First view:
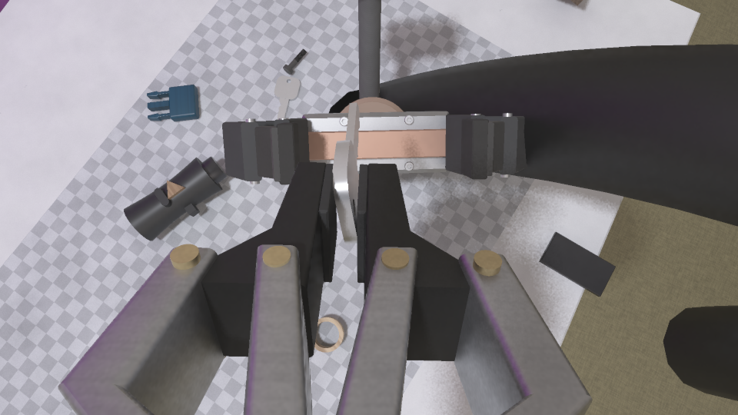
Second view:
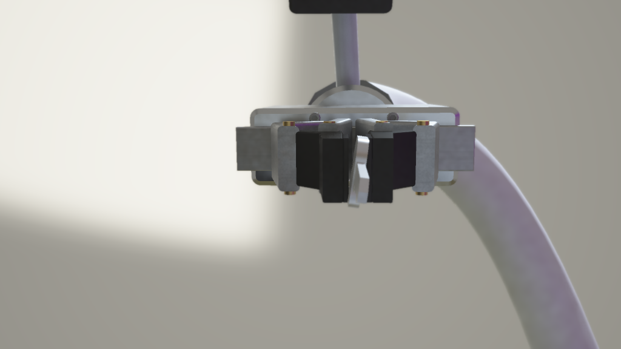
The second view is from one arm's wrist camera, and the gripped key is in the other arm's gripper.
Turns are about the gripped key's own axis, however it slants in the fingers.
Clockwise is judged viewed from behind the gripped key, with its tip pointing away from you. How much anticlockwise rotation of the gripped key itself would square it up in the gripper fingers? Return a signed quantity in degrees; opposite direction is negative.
-8

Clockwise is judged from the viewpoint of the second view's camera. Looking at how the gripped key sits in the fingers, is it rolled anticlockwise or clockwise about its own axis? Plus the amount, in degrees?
clockwise, 8°

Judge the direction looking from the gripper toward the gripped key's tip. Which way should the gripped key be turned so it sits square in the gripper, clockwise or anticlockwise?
clockwise

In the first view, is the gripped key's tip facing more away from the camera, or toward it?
away

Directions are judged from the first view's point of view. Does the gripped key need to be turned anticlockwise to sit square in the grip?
no
